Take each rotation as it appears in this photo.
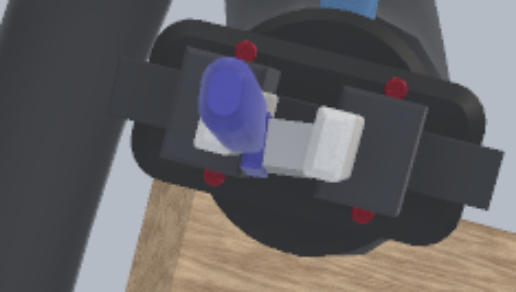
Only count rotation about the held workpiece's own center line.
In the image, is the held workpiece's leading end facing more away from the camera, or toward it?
toward

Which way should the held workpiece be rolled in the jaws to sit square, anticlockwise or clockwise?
clockwise

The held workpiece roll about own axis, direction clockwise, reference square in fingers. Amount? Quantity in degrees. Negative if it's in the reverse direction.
-7
